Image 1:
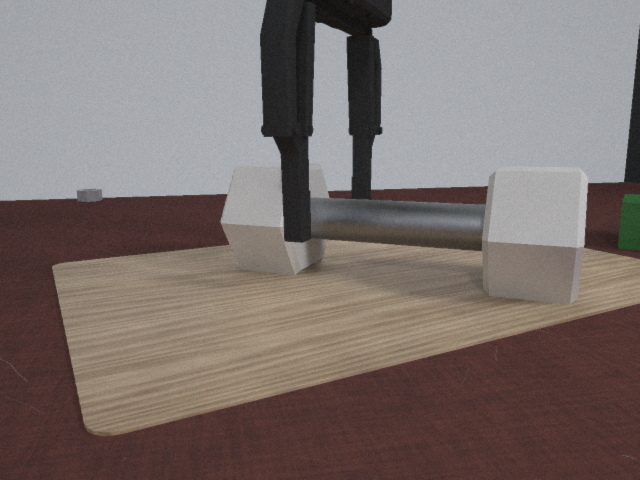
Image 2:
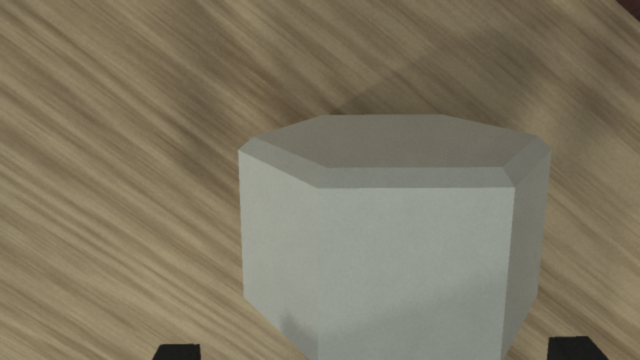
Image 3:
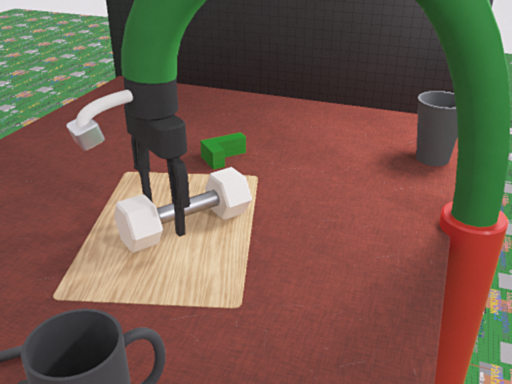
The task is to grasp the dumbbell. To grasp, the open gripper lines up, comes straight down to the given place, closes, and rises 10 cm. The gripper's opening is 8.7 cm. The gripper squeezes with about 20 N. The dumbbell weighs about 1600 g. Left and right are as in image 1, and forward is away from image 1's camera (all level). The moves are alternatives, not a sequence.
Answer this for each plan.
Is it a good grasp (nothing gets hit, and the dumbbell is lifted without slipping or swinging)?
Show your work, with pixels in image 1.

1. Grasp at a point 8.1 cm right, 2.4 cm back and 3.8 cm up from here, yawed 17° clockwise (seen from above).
Open fingertips: (455, 161) and (523, 154)
Their height above the table: 6.6 cm
Way in: clear.
Between the pads: nothing. They close 0.5 cm short of it.
Answer: No.

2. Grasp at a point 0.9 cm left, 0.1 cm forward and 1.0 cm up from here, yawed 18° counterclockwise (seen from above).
Open fingertips: (310, 218) and (324, 197)
Their height above the table: 3.8 cm
Way in: clear.
The fingers overlap it by 2.3 cm from their tips.
They meet a corner or a slope.
That's too steep for friction to hold.
Answer: No.
